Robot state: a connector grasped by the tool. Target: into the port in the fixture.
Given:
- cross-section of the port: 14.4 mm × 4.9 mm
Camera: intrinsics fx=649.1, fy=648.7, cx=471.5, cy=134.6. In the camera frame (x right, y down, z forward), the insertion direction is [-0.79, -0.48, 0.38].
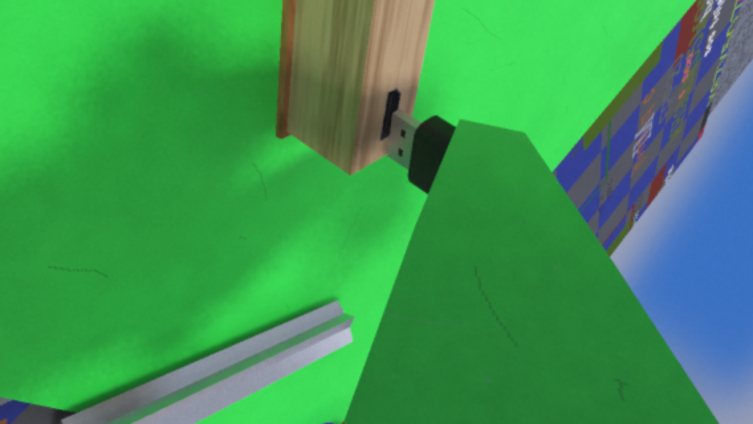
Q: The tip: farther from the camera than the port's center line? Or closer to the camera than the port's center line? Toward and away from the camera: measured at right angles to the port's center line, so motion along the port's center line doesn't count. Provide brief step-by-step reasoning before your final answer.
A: Tip at (395, 131), port at (391, 113)
Gap along the axis ≈ 2.5 mm
Pushed straight in, it lands at (387, 126)
Its miss has a component of 4.3 px farther from the camera
Scale that way ≈ 1.95 px/mm
Offset = 4.3 / 1.95 = 2.2 mm
Answer: farther
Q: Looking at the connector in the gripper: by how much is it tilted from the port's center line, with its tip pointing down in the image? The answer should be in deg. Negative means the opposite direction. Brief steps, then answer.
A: Tip at (395, 131)
10 mm back along its center line: (425, 150)
If it were straight, that would be at (425, 150)
The difference has a component of 0.4 px down in the image
At about 4.04 px/mm, that's 0.4 / 4.04 = 0.1 mm
Its back end leans asin(0.1 / 10) = 1° that way, so its tip points up in the image
Answer: -1
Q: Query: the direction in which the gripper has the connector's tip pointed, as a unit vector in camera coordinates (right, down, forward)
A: [-0.78, -0.48, 0.39]
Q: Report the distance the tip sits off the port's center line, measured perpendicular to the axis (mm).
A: 3.9
